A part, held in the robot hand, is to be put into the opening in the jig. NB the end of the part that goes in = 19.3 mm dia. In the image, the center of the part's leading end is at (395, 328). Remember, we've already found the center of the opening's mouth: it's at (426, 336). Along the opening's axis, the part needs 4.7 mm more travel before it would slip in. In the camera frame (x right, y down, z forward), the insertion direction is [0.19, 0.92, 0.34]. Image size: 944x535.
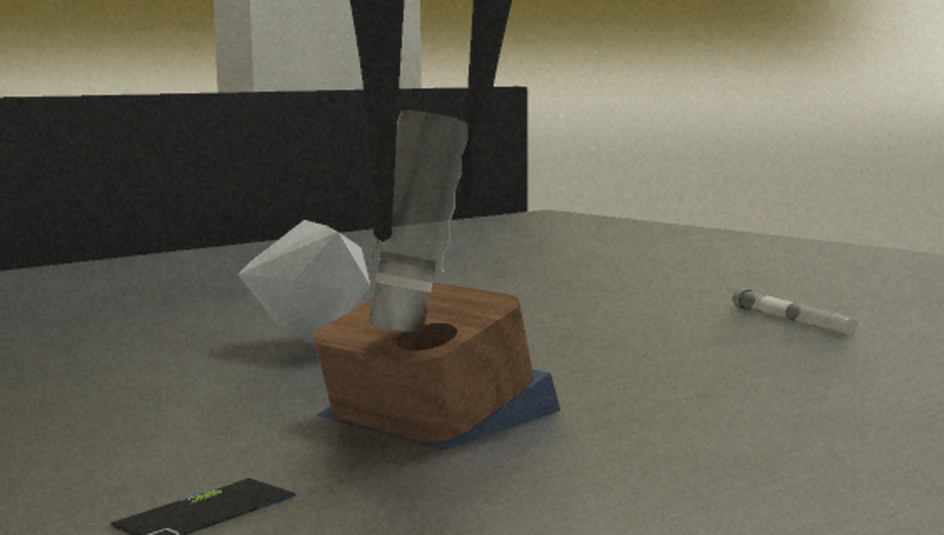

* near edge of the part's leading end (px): (399, 330)
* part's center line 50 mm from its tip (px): (421, 186)
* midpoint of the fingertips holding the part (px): (426, 215)
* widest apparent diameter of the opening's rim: 63 px
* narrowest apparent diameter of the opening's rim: 25 px
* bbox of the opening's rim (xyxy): [395, 323, 457, 350]
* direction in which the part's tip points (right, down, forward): [-0.18, 0.98, -0.02]
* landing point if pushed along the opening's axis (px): (398, 341)
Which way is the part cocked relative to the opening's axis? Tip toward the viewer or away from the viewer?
toward
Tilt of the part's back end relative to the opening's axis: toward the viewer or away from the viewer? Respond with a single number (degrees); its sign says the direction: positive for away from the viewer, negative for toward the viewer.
20
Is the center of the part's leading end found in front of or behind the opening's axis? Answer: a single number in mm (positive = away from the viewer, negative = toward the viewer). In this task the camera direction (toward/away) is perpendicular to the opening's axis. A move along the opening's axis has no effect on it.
1.7
